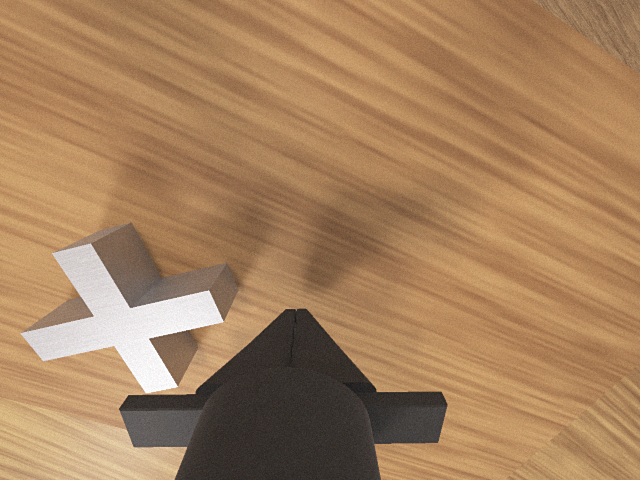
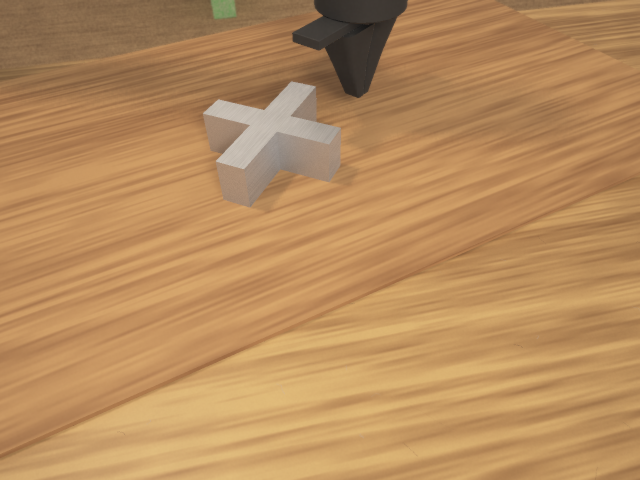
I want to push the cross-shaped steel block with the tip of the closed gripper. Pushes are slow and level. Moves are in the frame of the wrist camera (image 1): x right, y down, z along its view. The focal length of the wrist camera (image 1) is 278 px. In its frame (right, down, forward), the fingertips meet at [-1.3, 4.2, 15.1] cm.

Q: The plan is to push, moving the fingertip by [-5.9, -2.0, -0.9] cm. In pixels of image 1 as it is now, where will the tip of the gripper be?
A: [179, 283]

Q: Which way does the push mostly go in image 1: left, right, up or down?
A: left

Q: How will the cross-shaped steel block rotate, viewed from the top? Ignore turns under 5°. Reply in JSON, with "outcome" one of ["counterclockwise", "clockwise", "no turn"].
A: {"outcome": "counterclockwise"}
